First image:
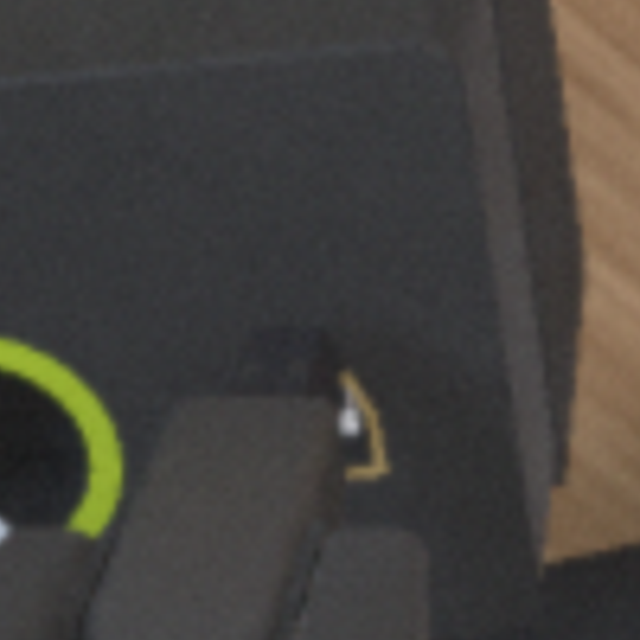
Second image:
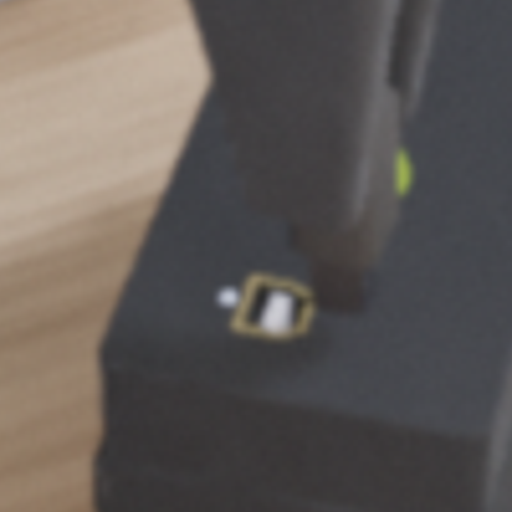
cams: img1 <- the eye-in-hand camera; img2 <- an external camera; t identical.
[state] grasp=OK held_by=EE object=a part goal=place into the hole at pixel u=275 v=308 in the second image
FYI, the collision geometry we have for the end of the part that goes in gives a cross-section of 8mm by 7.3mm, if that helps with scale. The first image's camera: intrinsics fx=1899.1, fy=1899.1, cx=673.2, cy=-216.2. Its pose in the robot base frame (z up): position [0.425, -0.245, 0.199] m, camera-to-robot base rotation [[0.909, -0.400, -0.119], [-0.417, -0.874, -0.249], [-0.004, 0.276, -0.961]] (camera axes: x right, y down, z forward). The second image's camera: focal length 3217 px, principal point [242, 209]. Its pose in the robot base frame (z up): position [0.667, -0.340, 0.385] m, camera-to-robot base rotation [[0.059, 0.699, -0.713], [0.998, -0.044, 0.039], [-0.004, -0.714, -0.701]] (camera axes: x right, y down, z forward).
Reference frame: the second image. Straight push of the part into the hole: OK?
No. Turn the part 6° counterclockwise, as seen from its back end. Move the part 9.5 mm left and 3.1 mm farther from the camera. Then guide it straight in.
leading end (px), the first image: [292, 365]
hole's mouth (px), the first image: [316, 429]
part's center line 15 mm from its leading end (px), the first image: [251, 490]
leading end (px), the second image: [345, 295]
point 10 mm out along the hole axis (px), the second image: [276, 257]
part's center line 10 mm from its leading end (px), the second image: [344, 243]
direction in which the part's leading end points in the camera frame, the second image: [0.03, 0.72, 0.70]
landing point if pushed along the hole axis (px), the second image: [344, 325]
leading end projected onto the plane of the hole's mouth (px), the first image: [306, 323]
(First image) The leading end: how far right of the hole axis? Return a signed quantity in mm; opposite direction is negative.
-3.5
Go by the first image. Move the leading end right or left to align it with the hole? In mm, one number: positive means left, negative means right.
-3.5
